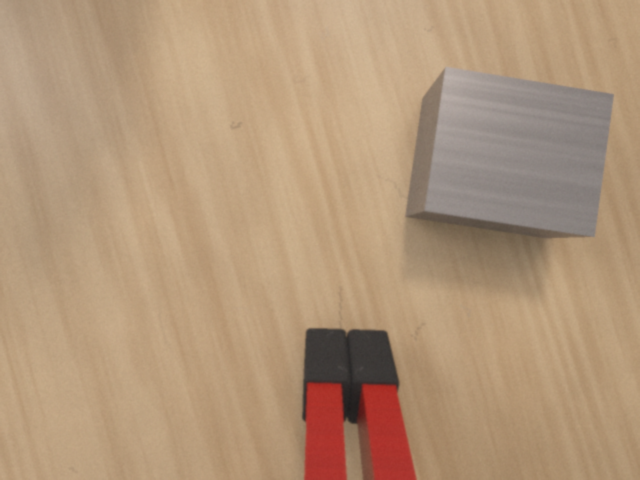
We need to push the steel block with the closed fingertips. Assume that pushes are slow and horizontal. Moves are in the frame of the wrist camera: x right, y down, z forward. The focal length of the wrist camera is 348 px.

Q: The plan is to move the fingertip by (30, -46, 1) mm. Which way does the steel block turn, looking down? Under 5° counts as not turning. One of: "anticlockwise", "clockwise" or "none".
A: clockwise

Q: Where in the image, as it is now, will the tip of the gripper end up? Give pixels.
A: (453, 183)

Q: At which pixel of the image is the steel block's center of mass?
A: (500, 160)
